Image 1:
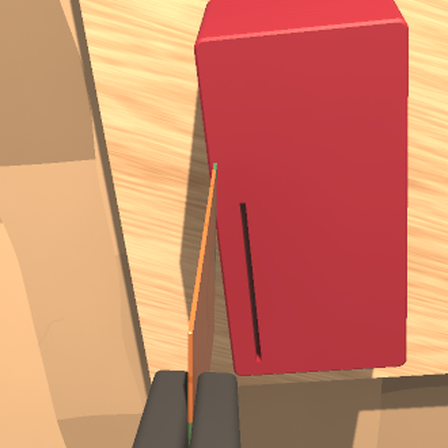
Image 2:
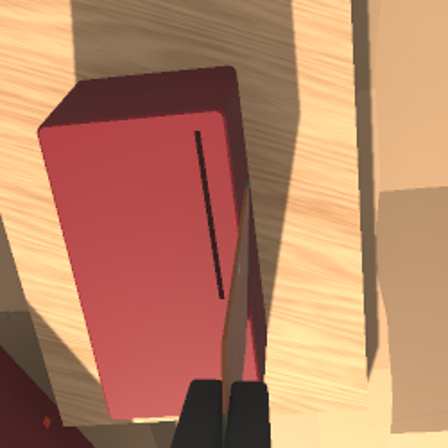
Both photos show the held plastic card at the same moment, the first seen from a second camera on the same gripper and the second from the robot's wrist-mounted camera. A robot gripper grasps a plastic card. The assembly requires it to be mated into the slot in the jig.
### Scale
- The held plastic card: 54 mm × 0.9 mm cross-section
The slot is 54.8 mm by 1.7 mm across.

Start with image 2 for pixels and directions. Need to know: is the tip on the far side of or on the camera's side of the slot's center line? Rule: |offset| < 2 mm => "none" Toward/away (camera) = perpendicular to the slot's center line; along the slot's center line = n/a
Far side
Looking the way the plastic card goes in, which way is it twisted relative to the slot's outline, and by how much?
Clockwise, 7°
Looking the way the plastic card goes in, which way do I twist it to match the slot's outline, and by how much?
Counterclockwise, 7°
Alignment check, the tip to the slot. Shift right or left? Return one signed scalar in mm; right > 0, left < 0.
-13
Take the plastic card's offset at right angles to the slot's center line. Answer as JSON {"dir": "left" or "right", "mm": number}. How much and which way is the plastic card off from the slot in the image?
{"dir": "right", "mm": 13}
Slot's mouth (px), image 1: (251, 286)
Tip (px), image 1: (214, 250)
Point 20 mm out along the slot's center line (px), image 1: (249, 322)
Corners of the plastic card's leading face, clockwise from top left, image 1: (213, 167), (217, 167), (214, 325), (211, 325)
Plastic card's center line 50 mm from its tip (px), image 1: (202, 346)
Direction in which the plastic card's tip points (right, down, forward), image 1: [0.05, -0.53, 0.84]
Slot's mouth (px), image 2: (210, 220)
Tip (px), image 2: (246, 264)
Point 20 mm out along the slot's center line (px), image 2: (203, 249)
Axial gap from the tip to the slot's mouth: 3 mm
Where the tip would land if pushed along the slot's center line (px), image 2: (246, 260)
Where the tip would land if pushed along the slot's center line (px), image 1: (214, 246)
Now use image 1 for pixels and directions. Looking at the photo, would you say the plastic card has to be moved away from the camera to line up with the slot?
Yes
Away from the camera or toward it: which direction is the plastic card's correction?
Away from the camera.
